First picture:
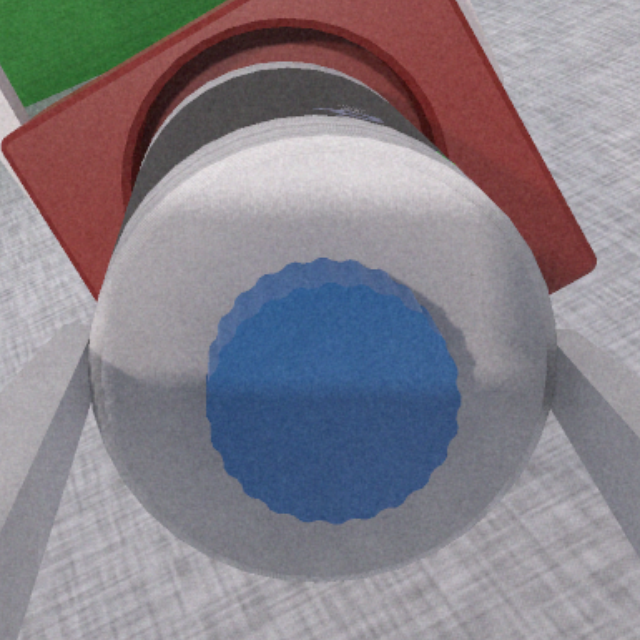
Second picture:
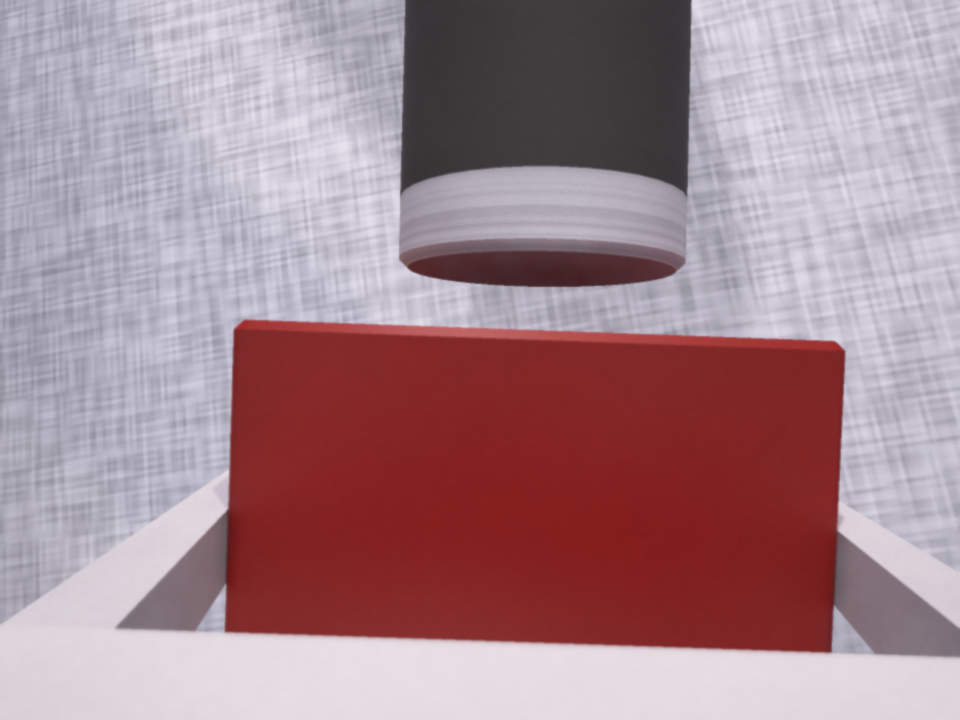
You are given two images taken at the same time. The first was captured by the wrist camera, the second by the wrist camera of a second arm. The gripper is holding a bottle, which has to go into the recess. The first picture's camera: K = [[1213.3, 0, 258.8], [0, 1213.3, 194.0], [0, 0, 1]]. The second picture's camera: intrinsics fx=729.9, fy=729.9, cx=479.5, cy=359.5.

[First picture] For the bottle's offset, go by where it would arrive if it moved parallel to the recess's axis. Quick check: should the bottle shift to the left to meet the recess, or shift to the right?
It should shift to the right.
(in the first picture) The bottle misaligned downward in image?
Yes
